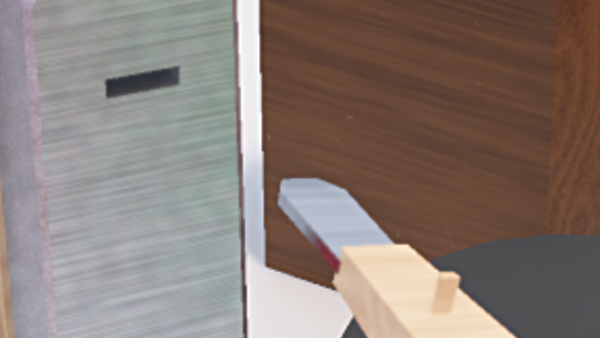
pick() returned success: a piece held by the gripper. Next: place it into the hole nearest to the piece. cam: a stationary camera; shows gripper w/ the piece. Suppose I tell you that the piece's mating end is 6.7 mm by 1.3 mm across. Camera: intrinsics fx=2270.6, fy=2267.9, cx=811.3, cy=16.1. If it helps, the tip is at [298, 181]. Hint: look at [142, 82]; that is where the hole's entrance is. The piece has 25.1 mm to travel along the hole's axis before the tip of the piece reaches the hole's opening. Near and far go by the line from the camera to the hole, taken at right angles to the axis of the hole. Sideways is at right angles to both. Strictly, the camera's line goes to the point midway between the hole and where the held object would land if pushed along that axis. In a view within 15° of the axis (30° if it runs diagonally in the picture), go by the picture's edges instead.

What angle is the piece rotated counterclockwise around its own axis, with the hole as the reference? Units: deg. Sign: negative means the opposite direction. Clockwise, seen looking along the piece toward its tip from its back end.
-14
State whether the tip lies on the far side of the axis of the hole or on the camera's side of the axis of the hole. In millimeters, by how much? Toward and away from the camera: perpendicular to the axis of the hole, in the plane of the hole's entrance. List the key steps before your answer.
Tip at [298, 181], hole at [142, 82]
Gap along the axis ≈ 25.1 mm
Pushed straight in, it lands at [214, 65]
Its miss has a component of 24.3 px away from the camera
Scale that way ≈ 8.07 px/mm
Offset = 24.3 / 8.07 = 3.0 mm
Answer: 3.0 mm to the far side
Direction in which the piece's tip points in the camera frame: [-0.56, -0.41, 0.72]
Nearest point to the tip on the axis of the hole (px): [222, 202]
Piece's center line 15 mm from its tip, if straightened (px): [356, 261]
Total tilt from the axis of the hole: 3°
